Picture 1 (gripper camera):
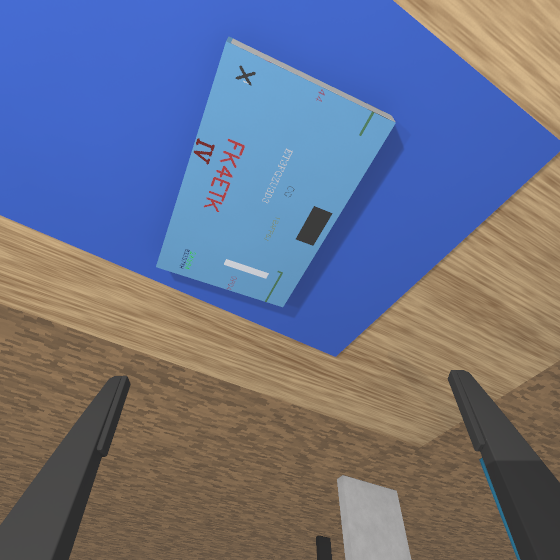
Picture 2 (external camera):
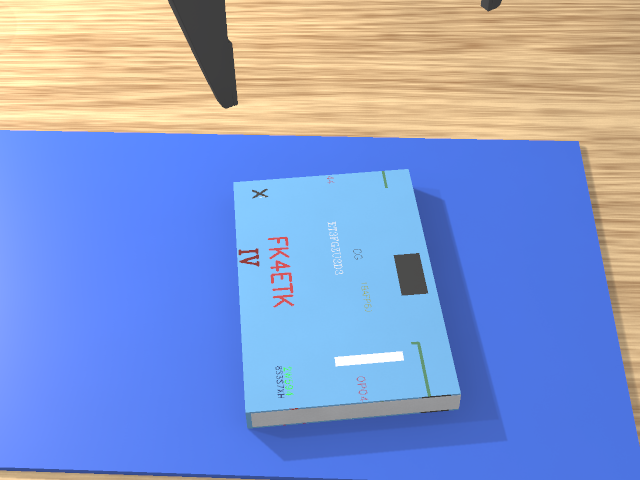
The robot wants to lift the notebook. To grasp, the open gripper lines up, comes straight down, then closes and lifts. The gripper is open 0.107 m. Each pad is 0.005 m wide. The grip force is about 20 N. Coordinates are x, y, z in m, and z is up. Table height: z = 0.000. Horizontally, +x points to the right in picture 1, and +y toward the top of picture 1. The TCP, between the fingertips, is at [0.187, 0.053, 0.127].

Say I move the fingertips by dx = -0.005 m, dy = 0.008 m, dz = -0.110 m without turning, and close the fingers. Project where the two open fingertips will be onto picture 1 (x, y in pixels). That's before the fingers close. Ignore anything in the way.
[174, 198] and [376, 193]

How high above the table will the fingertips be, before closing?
0.017 m

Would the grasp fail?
Yes
